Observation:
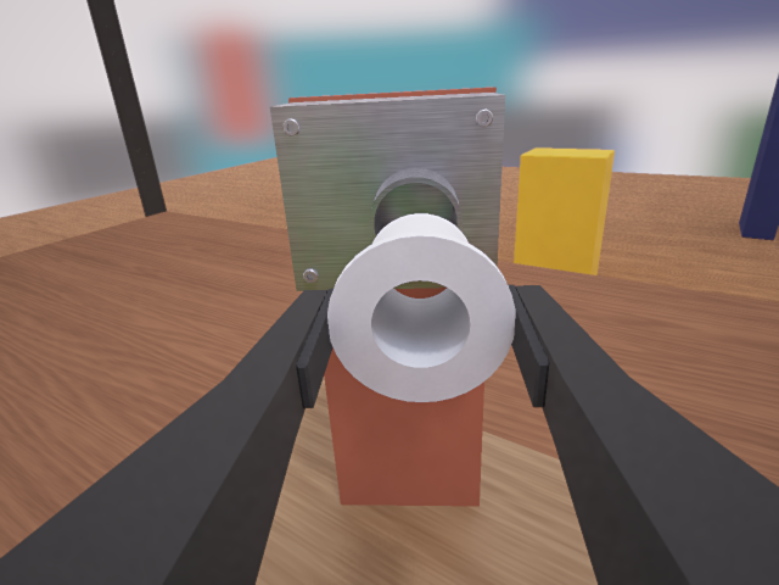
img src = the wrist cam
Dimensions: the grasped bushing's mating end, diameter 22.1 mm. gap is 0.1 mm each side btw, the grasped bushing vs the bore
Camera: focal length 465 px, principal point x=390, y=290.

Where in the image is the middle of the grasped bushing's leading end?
x=420, y=265

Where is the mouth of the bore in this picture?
x=415, y=224

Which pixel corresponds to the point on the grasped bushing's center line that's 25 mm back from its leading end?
x=420, y=321

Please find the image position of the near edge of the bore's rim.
x=415, y=182

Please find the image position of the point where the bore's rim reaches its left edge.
x=374, y=224

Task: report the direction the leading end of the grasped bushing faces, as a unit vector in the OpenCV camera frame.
[0.06, -0.41, 0.91]

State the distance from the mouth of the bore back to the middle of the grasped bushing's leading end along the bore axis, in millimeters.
29.5 mm

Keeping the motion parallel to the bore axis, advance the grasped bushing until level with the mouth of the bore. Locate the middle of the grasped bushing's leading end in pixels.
x=419, y=225

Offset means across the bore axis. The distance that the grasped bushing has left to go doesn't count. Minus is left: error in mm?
1.2 mm

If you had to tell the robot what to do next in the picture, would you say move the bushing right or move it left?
I'd say move it left.

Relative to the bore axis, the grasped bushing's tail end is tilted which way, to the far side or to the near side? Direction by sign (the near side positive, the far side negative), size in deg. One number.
0
